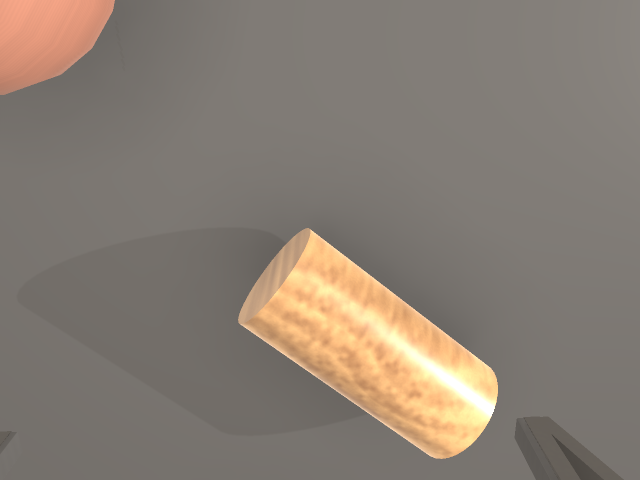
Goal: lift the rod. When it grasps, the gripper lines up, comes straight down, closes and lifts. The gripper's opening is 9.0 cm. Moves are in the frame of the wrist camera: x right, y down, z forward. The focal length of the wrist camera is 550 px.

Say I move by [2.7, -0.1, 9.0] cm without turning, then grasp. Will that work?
Yes

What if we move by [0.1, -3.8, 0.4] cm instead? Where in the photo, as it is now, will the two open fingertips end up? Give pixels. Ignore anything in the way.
[38, 234] and [514, 222]

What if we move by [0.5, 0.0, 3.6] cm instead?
[119, 386] and [482, 376]

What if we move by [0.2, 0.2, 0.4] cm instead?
[43, 441] and [516, 428]
